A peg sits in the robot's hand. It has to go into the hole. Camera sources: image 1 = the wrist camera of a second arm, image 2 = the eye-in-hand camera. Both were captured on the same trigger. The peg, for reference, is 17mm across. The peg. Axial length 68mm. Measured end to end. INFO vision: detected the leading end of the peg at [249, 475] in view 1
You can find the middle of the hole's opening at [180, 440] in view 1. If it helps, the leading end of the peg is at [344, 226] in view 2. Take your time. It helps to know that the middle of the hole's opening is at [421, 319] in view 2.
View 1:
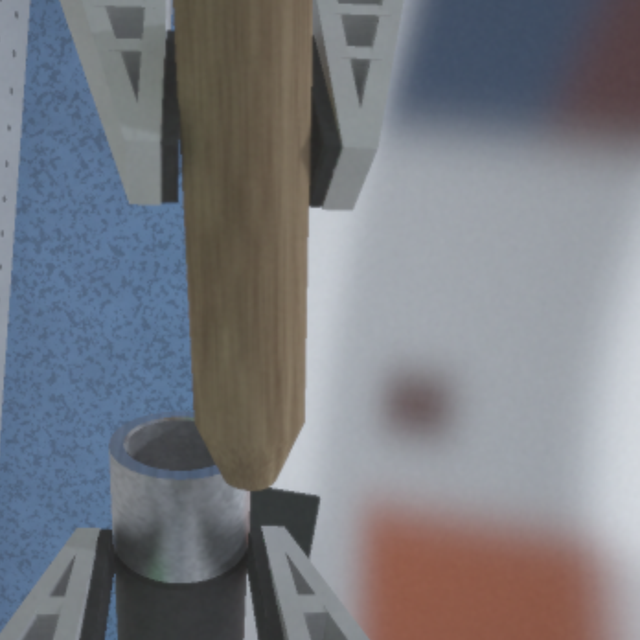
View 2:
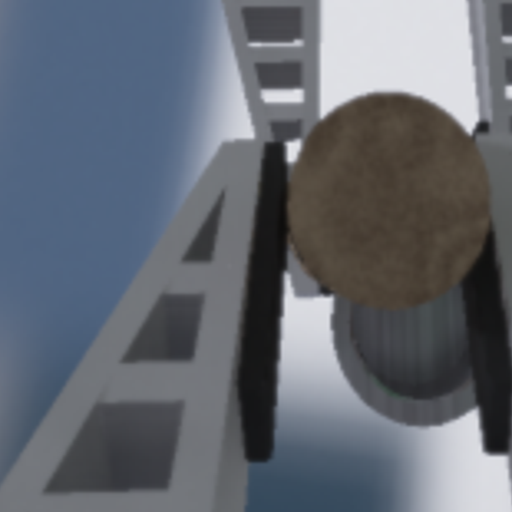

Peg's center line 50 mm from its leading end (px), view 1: [244, 142]
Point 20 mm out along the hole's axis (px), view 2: [434, 328]
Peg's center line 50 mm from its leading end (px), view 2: [372, 207]
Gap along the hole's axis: 0.4 mm
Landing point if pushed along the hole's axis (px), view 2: [344, 226]
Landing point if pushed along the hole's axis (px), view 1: [249, 477]
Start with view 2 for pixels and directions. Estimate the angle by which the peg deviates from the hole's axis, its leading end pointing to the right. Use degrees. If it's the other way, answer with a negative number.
-3
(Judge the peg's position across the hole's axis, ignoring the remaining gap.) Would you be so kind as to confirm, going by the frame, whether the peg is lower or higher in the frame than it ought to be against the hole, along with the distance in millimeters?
Higher, 12.3 mm
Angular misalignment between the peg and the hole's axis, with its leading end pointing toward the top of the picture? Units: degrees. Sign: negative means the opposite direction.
0
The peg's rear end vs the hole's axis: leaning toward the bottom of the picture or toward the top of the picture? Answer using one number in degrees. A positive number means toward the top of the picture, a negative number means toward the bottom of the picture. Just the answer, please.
0
